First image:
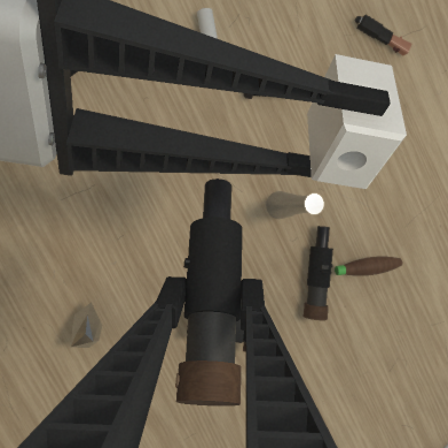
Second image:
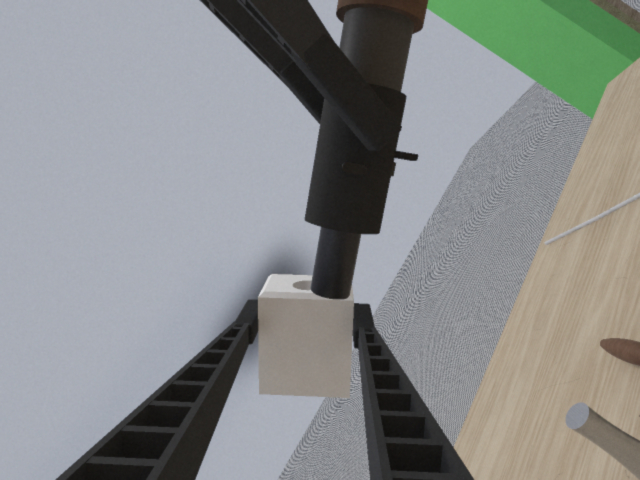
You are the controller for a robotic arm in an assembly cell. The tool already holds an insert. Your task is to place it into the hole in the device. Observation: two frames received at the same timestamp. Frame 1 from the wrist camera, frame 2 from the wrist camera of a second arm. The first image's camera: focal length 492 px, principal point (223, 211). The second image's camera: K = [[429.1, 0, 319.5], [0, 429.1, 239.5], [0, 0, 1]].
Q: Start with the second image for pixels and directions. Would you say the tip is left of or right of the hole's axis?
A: Right

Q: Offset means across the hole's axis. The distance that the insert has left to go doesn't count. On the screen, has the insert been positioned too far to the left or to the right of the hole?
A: It has been positioned too far to the right.

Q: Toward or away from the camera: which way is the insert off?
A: Toward the camera

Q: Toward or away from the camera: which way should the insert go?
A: Away from the camera

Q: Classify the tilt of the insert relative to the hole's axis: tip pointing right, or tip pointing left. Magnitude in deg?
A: 8° left

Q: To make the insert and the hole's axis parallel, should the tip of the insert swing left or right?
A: Right

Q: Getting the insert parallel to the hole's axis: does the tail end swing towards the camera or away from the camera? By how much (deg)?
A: 2° towards

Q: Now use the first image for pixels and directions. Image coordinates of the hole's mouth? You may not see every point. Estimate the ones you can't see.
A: (351, 161)

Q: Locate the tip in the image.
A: (218, 185)

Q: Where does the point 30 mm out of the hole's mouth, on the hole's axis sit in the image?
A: (359, 226)

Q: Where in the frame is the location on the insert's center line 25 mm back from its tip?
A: (215, 247)

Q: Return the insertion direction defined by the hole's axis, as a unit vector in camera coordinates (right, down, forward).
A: [0.05, -0.83, 0.56]

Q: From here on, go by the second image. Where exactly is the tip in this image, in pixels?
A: (329, 292)

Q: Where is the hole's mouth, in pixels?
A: (307, 285)

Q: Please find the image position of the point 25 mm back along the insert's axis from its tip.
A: (347, 195)

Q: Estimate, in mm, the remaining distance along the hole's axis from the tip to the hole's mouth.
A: 15.1 mm

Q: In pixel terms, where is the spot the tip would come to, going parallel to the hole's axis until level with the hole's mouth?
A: (328, 348)

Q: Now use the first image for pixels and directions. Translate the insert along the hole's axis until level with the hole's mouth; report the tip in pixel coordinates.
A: (220, 154)
